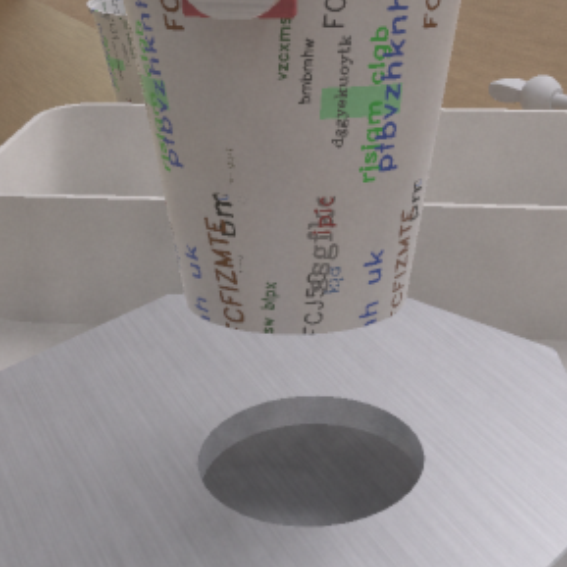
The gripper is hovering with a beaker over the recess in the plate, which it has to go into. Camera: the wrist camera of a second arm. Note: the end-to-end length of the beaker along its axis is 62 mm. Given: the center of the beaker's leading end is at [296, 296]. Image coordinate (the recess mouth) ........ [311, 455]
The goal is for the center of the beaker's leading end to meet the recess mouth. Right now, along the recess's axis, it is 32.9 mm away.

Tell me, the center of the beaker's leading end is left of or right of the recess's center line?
Left
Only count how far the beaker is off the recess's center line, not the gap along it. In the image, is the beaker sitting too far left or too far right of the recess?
Left
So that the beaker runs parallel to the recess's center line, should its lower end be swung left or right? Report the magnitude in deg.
Right, 1 degree
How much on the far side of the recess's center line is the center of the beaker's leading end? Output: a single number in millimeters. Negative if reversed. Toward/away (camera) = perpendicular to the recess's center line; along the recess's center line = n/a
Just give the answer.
5.6
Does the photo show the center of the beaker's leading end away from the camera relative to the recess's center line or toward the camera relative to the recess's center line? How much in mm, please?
Away, 5.6 mm
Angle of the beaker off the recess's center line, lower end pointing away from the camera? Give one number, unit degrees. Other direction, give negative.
-8
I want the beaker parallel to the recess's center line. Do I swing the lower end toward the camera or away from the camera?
Away
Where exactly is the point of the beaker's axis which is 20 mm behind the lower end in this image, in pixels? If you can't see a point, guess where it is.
[295, 192]
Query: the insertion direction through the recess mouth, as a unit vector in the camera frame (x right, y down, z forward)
[0.01, 0.87, 0.49]
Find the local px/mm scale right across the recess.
5.0
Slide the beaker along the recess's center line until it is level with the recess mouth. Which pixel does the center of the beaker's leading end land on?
[300, 439]
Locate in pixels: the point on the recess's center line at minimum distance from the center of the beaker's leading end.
[307, 309]
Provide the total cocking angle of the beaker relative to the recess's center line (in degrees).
8 degrees
